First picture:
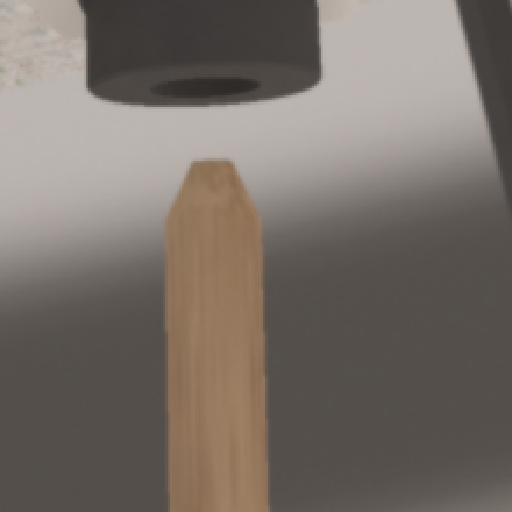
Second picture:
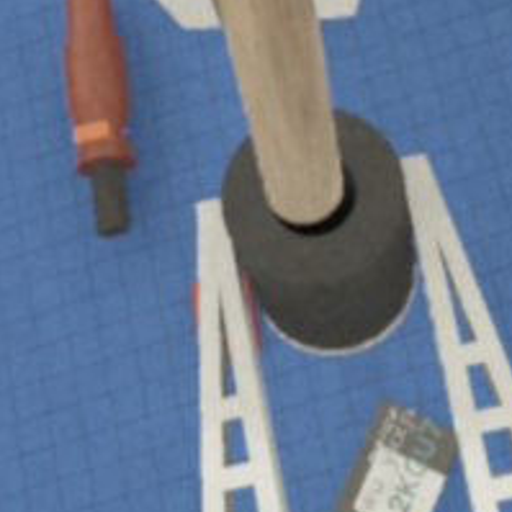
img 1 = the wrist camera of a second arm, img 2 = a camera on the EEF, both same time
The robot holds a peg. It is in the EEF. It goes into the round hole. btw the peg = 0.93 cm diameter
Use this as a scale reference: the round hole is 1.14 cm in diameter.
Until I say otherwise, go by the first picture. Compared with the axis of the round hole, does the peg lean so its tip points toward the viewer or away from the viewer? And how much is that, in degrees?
Toward, 2.8°
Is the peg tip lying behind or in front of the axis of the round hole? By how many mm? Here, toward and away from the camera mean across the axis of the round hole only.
In front, 3.7 mm
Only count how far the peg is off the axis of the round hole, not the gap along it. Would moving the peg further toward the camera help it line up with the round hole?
No
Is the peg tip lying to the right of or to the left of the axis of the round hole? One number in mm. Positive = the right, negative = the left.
0.3
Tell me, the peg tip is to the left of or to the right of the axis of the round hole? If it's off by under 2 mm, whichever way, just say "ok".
ok
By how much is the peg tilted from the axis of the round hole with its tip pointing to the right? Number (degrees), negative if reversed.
1.3
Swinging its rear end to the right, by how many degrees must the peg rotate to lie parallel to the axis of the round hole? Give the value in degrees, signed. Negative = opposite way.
1.3
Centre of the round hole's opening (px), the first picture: [205, 87]
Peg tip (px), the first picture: [211, 161]
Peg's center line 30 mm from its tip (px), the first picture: [218, 480]
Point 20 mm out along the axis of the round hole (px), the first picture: [213, 287]
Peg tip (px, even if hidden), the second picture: [307, 202]
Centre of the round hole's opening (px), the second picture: [312, 193]
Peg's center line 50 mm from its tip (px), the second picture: [271, 21]
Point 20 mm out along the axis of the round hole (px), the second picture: [298, 140]
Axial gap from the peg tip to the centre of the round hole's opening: 8.0 mm
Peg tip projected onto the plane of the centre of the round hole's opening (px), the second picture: [313, 221]
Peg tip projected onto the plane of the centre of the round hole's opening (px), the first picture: [208, 81]
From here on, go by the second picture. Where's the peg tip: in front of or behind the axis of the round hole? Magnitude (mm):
In front, 3.6 mm
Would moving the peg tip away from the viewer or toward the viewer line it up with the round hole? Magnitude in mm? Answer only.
Away, 3.6 mm
